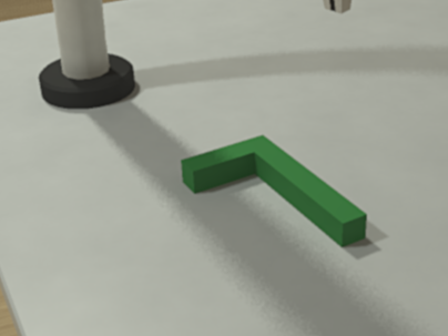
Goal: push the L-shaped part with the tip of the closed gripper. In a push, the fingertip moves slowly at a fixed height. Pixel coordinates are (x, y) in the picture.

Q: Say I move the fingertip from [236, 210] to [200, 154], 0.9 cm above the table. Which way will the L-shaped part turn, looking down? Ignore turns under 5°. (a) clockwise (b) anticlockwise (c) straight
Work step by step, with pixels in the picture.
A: In the picture, it goes mostly up.
The center of mass is at [275, 180].
The push's line passes left of the center of mass.
Pushing up, left of the center of mass, turns it clockwise.
Answer: a
